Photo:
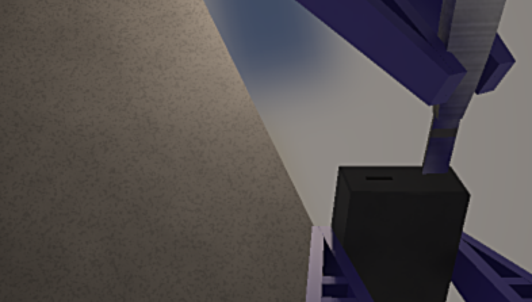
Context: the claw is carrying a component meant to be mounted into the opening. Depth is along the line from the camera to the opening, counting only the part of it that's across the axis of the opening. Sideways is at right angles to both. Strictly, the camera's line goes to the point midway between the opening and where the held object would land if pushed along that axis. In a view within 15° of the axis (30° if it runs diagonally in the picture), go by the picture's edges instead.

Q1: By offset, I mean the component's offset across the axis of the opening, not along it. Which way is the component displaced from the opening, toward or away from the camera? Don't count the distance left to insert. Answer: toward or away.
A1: toward
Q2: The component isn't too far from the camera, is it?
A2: No, it isn't.
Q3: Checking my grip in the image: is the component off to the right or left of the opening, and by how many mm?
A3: Right, 10.6 mm
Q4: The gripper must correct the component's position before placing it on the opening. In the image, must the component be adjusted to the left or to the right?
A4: To the left
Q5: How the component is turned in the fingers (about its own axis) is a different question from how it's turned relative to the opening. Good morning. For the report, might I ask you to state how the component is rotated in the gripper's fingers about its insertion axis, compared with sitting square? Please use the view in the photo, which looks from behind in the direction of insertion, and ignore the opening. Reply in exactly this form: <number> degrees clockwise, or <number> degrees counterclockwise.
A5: 24.7 degrees clockwise
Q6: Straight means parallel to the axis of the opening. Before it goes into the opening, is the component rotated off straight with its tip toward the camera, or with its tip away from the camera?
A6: It's rotated with its tip away from the camera.
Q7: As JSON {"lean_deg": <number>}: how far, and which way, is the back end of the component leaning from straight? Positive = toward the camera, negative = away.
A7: {"lean_deg": 5.7}
